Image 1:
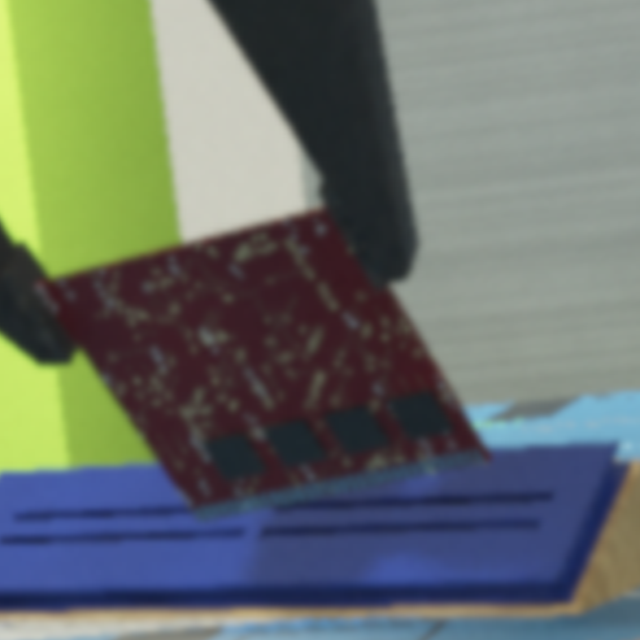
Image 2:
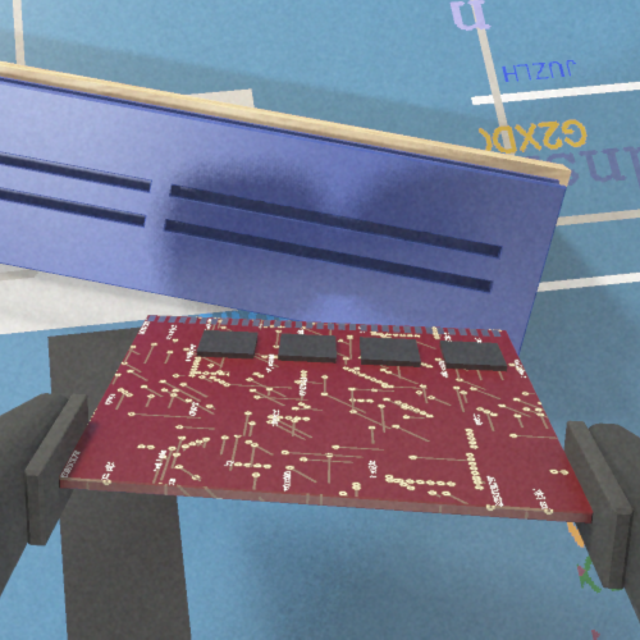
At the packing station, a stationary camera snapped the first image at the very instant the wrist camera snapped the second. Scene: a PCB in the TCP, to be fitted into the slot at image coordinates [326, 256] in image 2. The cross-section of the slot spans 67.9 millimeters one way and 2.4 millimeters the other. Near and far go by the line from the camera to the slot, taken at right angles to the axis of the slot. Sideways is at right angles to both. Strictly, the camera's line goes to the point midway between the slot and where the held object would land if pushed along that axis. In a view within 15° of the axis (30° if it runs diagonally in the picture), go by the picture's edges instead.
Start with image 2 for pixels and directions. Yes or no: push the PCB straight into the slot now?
No. Tilt the PCB's rear end 2° to the right, pivoting on its leading end. Roll it 10° clockwise, as seen from its rear end. Shift the PCB 2.1 mm to the right and 8.1 mm toward the viewer. Then push it straight in.
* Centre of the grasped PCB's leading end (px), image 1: x=342, y=491
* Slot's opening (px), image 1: x=396, y=527
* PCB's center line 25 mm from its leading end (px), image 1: x=284, y=401
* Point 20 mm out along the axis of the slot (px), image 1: x=355, y=458
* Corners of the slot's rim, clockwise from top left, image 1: x=265, y=527, x=540, y=518, x=536, y=527, x=260, y=535
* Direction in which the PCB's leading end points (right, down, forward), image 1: [0.44, 0.72, 0.54]
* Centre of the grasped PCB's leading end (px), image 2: x=322, y=325
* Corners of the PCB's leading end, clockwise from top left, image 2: x=154, y=314, x=498, y=329, x=497, y=337, x=154, y=322
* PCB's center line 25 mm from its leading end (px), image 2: x=320, y=376
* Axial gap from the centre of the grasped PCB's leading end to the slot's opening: 19.2 mm
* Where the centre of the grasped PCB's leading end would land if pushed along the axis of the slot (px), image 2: x=320, y=294
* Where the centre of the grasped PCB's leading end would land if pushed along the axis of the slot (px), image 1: x=382, y=557

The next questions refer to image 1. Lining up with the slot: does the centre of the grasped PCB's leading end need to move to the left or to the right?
Right
